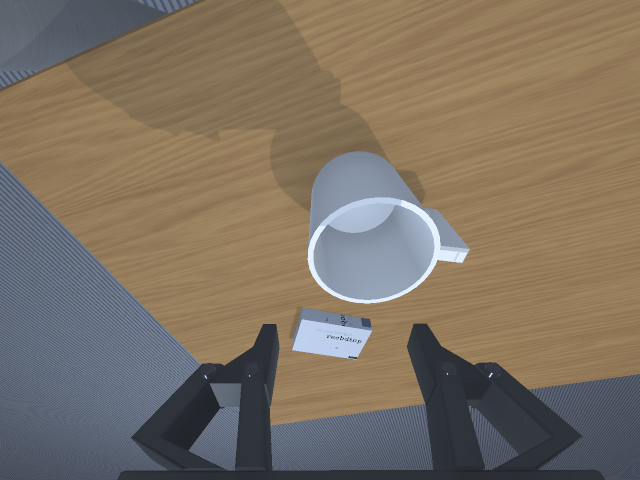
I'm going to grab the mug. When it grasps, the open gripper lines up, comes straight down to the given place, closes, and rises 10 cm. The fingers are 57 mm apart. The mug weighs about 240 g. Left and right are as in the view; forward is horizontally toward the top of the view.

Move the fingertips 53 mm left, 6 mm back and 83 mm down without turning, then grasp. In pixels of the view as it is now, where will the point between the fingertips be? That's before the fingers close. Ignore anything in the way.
(260, 240)

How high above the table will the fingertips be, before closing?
69 mm

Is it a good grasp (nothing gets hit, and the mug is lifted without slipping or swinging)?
No.
